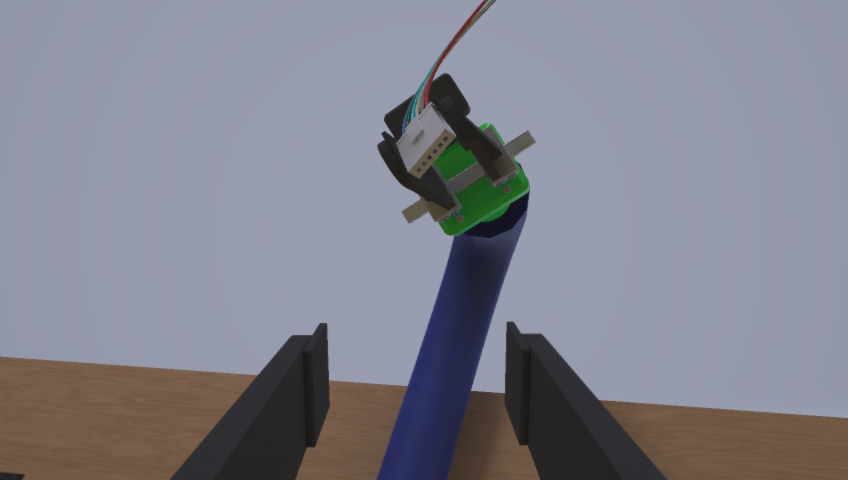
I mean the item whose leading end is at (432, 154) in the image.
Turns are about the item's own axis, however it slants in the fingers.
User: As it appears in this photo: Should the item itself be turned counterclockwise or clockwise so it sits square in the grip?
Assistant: clockwise
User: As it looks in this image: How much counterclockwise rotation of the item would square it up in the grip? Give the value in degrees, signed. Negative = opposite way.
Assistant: -16.9
